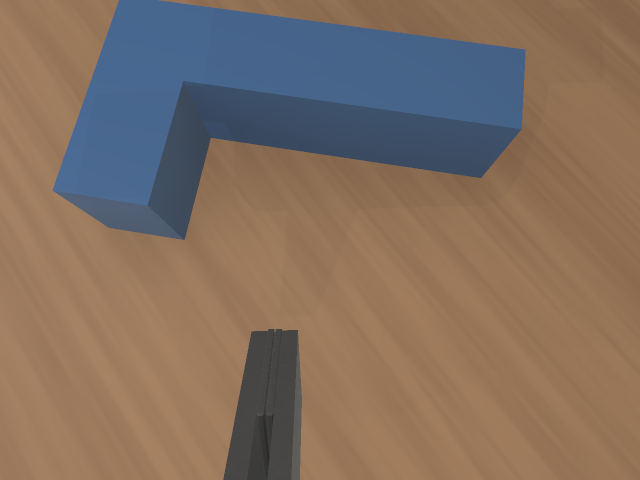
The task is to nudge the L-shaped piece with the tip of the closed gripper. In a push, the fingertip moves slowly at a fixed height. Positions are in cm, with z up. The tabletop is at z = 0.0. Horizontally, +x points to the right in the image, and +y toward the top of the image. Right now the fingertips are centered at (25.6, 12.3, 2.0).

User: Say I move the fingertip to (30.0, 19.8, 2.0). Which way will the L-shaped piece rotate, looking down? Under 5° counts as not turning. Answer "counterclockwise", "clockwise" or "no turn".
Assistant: counterclockwise

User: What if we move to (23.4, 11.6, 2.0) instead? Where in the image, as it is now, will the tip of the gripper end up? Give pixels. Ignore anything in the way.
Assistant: (178, 394)

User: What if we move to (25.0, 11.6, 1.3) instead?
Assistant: (255, 392)

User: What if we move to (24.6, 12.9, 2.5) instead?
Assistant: (230, 332)

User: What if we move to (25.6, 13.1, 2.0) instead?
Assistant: (279, 325)
